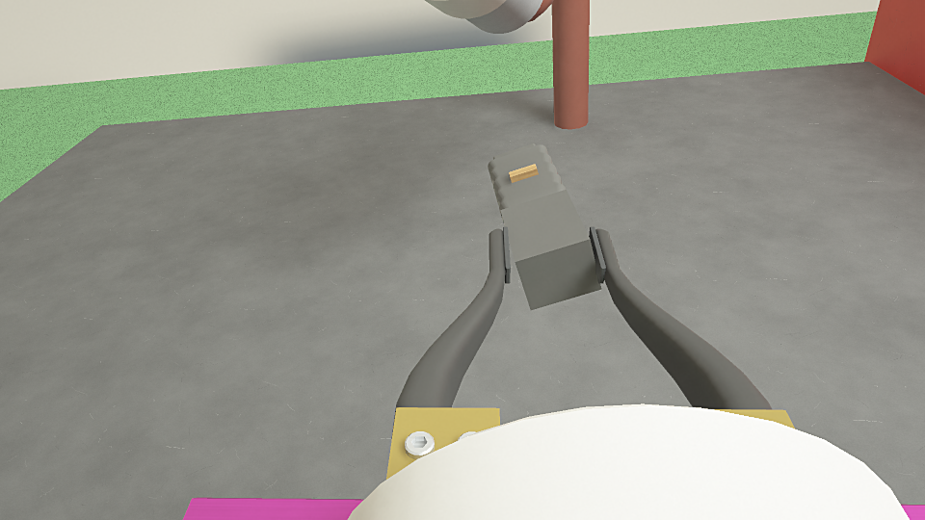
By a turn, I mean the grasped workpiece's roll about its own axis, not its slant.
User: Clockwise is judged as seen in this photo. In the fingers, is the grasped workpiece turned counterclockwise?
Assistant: Yes

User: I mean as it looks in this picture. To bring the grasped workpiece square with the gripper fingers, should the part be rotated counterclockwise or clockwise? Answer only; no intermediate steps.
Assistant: Clockwise

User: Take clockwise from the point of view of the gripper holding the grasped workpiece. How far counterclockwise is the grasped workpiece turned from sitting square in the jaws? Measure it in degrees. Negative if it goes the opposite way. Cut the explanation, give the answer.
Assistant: 17
